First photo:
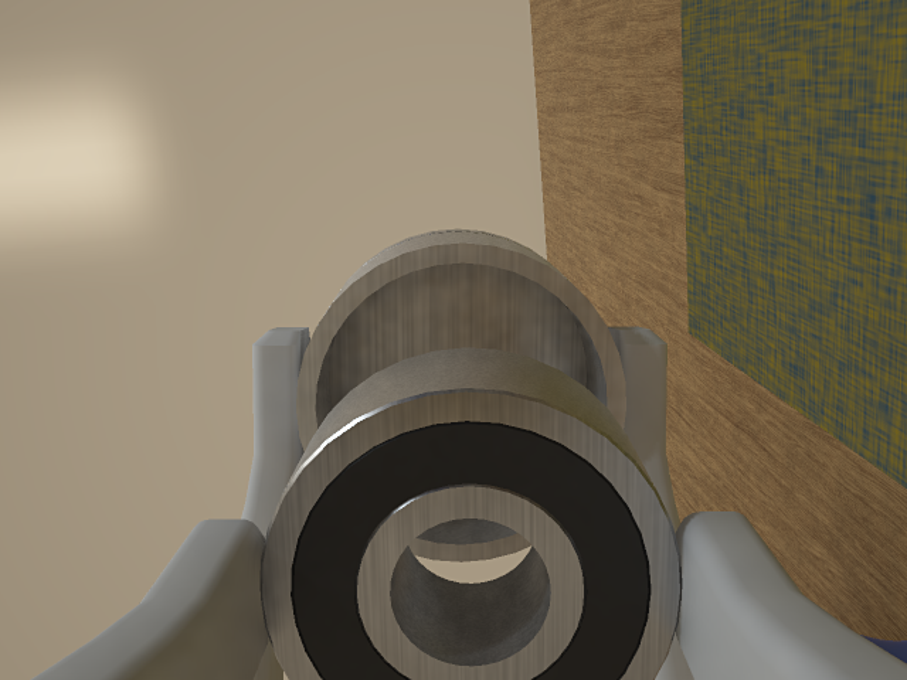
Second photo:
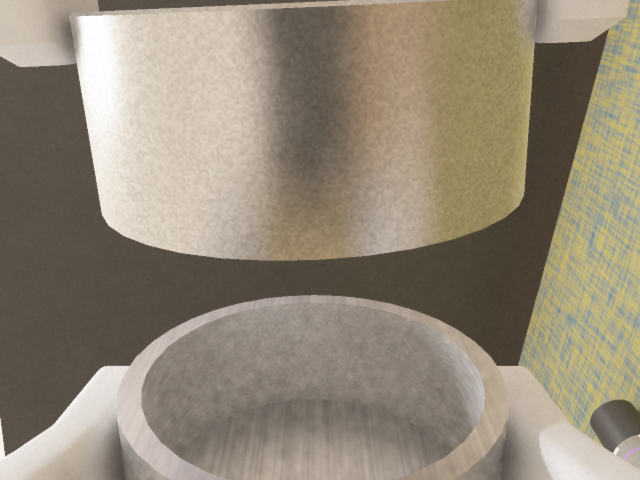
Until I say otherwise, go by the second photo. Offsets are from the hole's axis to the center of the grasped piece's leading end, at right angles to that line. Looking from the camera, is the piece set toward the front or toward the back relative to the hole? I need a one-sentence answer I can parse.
It is set toward the front.
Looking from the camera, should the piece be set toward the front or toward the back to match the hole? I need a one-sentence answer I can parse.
It should be set toward the back.
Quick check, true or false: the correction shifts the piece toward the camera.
False
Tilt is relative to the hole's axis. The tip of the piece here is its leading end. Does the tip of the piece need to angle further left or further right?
Further left
